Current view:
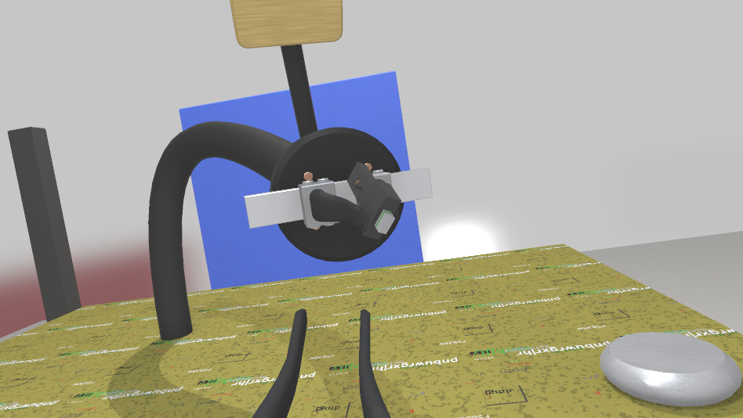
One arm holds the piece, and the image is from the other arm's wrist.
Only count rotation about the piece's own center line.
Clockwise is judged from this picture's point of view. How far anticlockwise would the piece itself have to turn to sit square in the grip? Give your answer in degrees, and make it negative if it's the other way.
29
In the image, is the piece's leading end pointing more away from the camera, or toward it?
Toward
